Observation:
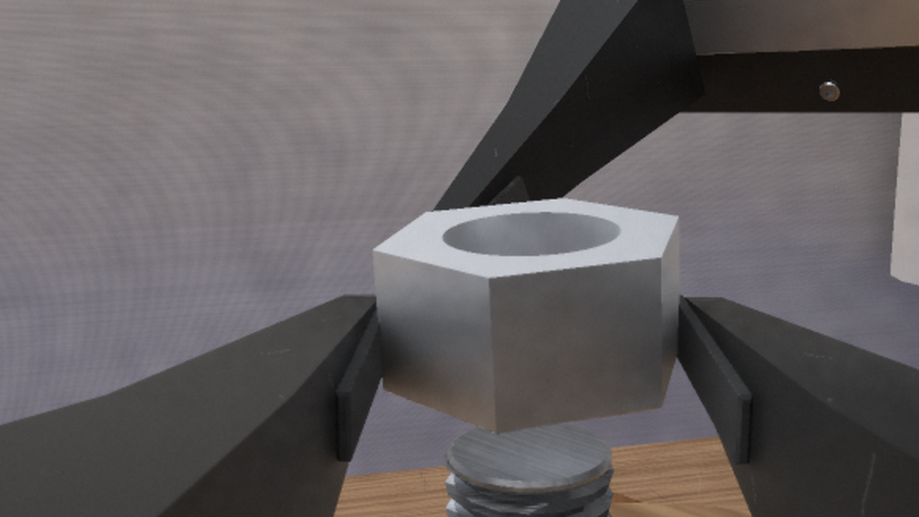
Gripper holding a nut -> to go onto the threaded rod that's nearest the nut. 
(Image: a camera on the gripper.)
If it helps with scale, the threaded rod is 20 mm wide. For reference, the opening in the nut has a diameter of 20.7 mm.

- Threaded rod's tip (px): [529, 448]
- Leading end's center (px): [536, 370]
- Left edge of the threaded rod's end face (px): [452, 448]
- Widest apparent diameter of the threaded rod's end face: 155 px
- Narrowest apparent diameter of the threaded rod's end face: 61 px
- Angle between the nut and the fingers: 86.2°
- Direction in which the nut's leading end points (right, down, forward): [0.04, 0.97, 0.25]
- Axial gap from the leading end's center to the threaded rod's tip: 7.9 mm
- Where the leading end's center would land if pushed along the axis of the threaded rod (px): [536, 432]
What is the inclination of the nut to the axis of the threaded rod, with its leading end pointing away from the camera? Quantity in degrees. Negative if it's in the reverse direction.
2.7
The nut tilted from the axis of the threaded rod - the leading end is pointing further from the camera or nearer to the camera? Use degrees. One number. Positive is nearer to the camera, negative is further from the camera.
-2.7
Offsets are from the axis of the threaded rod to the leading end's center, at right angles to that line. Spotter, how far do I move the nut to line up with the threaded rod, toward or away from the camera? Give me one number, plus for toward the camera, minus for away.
+5.0 mm
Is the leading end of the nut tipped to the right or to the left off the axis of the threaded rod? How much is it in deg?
2.0° right
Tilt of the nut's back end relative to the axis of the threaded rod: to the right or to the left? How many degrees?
2.0° left
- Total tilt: 3.4°
